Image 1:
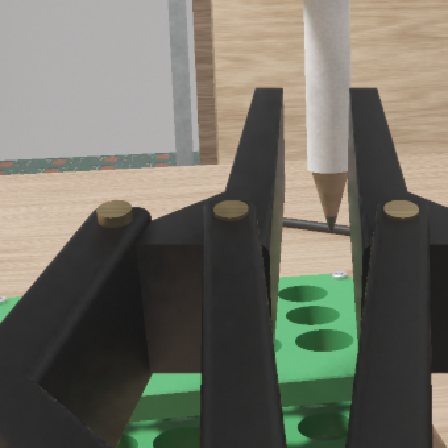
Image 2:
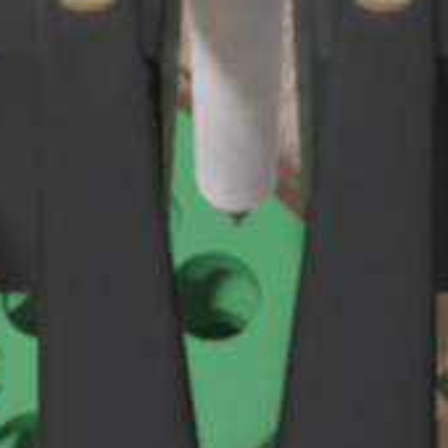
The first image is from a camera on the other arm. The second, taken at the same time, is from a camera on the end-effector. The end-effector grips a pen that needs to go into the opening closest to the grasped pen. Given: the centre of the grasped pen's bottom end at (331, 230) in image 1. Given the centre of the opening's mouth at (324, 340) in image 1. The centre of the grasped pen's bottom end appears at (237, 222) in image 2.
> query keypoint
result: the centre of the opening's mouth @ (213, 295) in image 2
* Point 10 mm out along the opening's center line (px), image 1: (323, 301)
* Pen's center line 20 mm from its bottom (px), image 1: (329, 146)
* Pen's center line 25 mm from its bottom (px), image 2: (237, 136)
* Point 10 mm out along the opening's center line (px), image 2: (212, 269)
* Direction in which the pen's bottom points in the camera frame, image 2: [0.00, 0.59, 0.81]
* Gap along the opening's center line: 29 mm
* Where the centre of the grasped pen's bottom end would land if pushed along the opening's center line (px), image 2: (237, 303)
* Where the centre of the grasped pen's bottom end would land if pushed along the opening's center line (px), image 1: (333, 344)
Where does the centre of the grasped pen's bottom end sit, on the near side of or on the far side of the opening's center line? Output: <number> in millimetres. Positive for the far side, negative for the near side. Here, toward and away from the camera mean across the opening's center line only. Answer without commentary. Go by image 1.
-3
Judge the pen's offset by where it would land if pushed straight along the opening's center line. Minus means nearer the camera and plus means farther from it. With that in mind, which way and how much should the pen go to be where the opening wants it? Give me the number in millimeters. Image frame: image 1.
+3 mm
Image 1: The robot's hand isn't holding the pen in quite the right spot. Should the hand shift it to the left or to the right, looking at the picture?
It should shift it to the left.
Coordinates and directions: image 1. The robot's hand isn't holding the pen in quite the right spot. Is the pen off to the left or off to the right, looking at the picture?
It's off to the right.
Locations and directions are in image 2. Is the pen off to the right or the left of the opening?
It's off to the right.
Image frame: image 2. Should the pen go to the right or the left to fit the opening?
It should go to the left.
